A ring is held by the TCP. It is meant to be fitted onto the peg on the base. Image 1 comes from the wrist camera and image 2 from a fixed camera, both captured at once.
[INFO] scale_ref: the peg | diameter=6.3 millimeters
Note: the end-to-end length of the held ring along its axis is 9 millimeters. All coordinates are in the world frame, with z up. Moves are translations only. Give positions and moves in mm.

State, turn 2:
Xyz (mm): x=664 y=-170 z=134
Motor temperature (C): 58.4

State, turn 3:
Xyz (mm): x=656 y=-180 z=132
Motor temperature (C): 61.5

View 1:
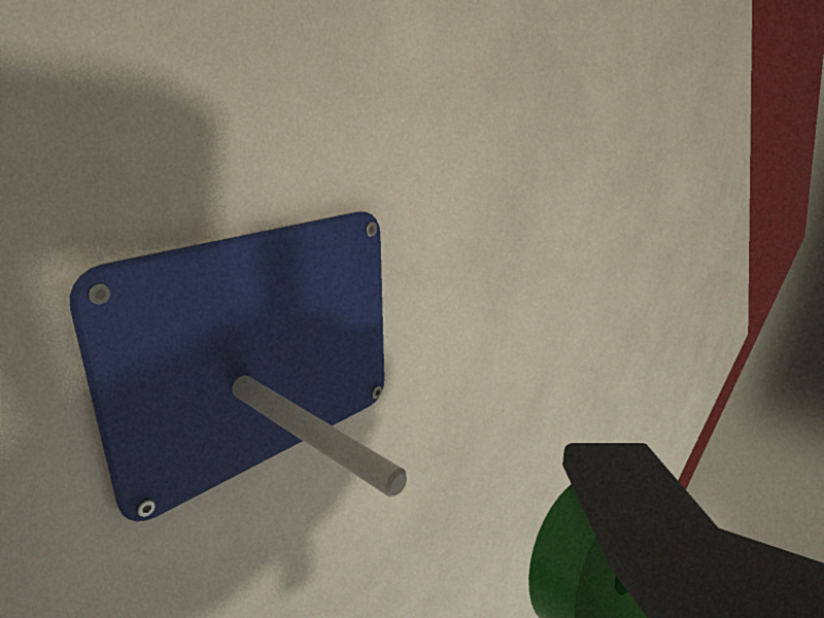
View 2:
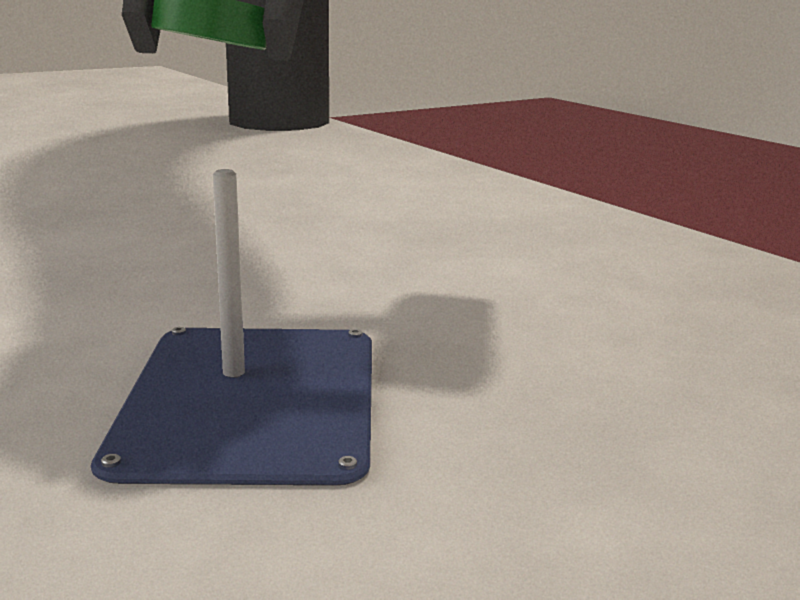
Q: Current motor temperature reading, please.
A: 61.5 C

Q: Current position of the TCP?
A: x=656 y=-180 z=132

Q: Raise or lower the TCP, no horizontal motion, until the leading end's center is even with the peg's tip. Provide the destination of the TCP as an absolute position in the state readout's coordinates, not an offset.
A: x=656 y=-180 z=97

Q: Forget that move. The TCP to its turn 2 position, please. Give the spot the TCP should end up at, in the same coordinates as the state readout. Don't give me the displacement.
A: x=664 y=-170 z=134

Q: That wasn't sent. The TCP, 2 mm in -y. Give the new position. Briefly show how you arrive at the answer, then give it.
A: Now at x=656 y=-180 z=132
Move by x=0 y=-2 z=0
x: 656 + 0 = 656
y: -180 - 2 = -182
z: 132 + 0 = 132
So: x=656 y=-182 z=132
